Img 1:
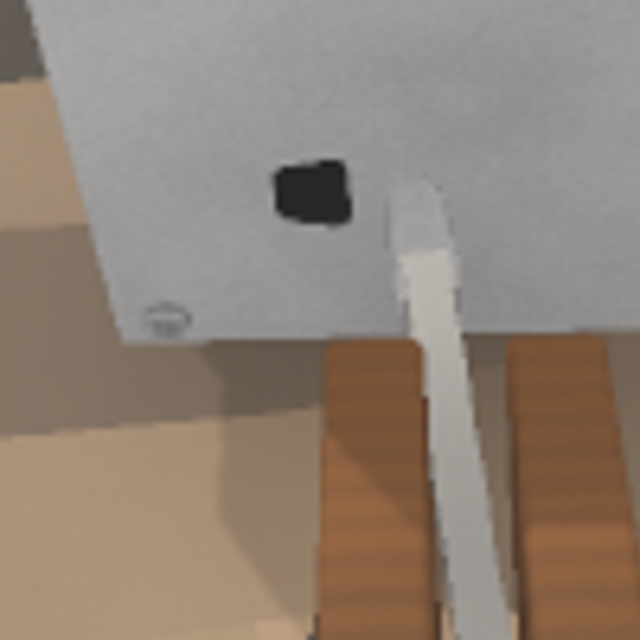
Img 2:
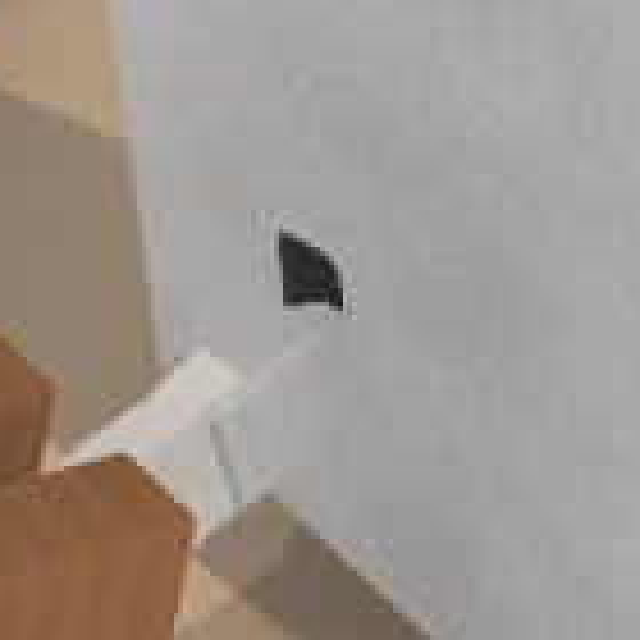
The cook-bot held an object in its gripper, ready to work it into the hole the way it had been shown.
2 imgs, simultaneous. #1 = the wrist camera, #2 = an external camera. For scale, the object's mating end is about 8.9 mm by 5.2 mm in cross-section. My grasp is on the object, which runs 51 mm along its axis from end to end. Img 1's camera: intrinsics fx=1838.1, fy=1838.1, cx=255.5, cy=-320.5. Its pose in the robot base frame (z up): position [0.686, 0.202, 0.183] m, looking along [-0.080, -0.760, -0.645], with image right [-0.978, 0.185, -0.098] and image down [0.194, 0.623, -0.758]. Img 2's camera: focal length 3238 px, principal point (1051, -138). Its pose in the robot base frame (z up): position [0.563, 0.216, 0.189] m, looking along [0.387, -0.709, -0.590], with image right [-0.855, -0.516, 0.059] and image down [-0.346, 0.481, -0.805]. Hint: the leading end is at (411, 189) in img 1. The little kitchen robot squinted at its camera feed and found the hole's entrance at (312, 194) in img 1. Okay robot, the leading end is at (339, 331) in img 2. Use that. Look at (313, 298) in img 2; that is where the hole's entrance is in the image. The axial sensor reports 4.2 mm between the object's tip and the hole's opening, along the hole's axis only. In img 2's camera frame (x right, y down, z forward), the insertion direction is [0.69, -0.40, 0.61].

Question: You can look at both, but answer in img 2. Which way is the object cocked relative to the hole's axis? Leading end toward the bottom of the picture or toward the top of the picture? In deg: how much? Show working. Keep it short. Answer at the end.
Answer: Leading end at (339, 331)
10 mm back along its center line: (216, 434)
If it were straight, that would be at (203, 412)
The difference has a component of 26.3 px toward the bottom of the picture
At about 16.6 px/mm, that's 26.3 / 16.6 = 1.6 mm
Its rear end leans asin(1.6 / 10) = 9° that way, so its leading end points toward the top of the picture
=> up, 9°
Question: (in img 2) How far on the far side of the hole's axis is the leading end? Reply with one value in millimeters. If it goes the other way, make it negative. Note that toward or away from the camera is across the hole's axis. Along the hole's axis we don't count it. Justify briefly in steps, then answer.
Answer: Img 2: leading end at (339, 331), hole at (313, 298)
Img 1: leading end at (411, 189), hole at (312, 194)
Let g be the gap along the axis, d the offset away from img 2's camera, and s the offset downward in img 2
s ≈ 2.7 mm
In img 2 it looks -0.4 mm out along the axis: 0.92 g + 0.39 d = -0.4
In img 1 it looks 8.7 mm across the axis (right is positive): -0.6 d + 0.8 s = 8.7
Solving: g = 4.2 mm, d = -10.9 mm
=> -10.9
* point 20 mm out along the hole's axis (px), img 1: (311, 401)
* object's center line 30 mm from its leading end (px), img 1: (467, 552)
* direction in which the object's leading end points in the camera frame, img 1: [-0.08, -0.73, 0.68]
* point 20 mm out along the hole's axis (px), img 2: (45, 453)
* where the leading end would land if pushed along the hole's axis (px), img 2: (394, 299)
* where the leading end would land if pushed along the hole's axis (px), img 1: (410, 149)
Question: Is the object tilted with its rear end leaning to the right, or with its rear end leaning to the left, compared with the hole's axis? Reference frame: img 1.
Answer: right
